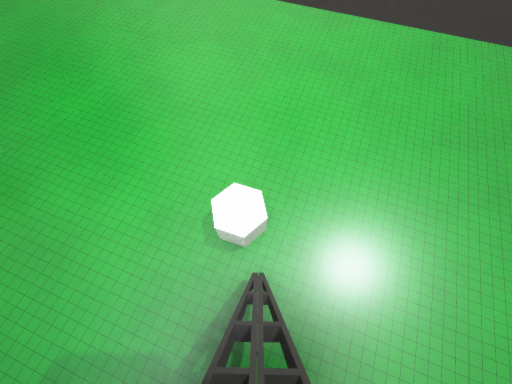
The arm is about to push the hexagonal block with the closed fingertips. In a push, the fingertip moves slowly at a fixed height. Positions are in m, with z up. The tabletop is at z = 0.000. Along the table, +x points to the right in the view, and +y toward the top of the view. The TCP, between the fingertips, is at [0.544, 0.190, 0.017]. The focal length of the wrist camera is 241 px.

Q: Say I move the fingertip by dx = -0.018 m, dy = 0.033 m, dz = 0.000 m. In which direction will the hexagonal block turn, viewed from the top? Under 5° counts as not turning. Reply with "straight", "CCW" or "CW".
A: CW

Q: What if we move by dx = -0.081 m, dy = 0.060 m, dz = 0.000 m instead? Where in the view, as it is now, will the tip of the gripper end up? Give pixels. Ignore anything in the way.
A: [157, 197]

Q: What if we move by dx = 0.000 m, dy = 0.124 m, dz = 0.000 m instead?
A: [257, 134]
